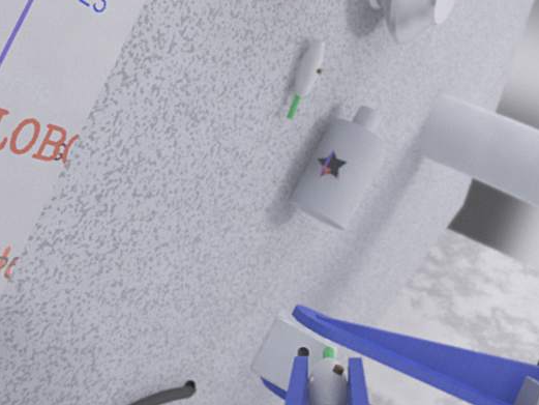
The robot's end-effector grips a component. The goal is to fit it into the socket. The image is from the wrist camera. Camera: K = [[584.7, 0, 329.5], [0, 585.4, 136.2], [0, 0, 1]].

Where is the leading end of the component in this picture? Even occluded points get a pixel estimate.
x=328, y=351
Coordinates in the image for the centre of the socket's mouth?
x=303, y=353
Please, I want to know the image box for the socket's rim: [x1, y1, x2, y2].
[296, 346, 309, 360]
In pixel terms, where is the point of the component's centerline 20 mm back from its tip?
x=328, y=375
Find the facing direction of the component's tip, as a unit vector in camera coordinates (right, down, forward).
[0.01, 0.01, 1.00]
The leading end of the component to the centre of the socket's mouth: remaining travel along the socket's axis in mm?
Unclear from nearly end-on: about 0 to 21 mm. A side view would help.
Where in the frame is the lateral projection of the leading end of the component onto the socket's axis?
x=302, y=354
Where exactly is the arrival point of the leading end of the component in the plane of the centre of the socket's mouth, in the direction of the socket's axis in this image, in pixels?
x=328, y=350
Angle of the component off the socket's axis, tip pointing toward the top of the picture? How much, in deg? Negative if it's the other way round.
9
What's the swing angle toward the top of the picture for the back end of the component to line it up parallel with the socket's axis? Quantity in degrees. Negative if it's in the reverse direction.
9
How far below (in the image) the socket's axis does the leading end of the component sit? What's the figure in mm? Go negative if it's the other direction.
-1.0
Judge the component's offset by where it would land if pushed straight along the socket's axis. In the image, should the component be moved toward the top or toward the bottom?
Bottom
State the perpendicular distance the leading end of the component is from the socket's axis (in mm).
8.6
